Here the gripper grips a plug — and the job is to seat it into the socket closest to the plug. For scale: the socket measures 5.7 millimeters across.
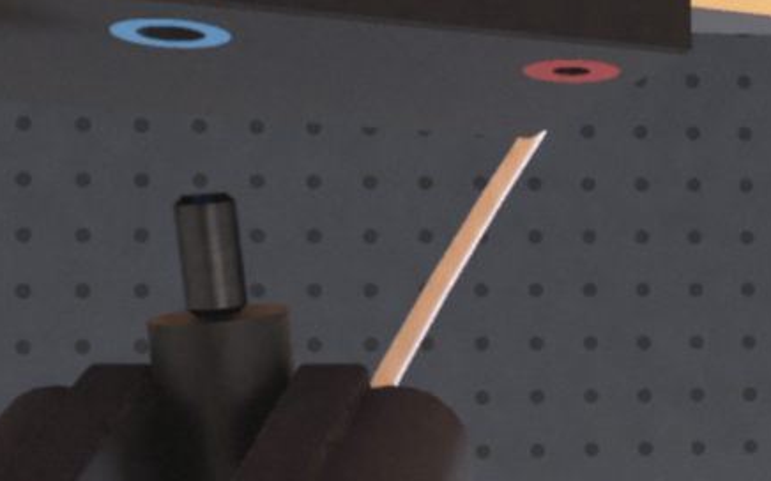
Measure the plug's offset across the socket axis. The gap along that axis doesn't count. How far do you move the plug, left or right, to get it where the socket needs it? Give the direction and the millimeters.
3 mm left

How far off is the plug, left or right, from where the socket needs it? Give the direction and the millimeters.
3 mm right

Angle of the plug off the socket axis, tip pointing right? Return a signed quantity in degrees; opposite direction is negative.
-7

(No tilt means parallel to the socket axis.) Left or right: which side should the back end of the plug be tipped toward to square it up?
Left

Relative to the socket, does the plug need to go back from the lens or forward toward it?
Forward toward the lens, 7 mm.

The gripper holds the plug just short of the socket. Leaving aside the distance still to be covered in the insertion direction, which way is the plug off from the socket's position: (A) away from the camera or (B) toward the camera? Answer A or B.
A

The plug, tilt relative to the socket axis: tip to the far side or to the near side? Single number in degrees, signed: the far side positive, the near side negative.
-12

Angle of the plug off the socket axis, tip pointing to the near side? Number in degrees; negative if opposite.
12

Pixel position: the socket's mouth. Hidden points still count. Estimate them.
(170, 33)

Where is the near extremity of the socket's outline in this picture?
(170, 25)

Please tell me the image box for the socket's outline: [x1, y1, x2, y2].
[135, 24, 205, 41]

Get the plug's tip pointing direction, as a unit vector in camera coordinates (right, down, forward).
[-0.06, -0.98, -0.18]

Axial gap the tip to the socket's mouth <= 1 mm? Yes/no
No

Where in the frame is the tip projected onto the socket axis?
(170, 180)

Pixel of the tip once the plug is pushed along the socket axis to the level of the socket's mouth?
(203, 54)

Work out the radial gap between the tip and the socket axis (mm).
8 mm
